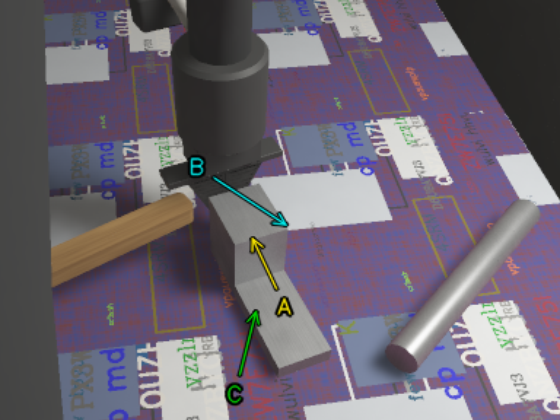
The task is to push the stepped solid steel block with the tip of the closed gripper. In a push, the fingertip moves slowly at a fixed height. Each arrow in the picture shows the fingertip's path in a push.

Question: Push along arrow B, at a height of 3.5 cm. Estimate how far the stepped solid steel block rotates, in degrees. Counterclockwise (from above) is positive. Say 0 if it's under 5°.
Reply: -17
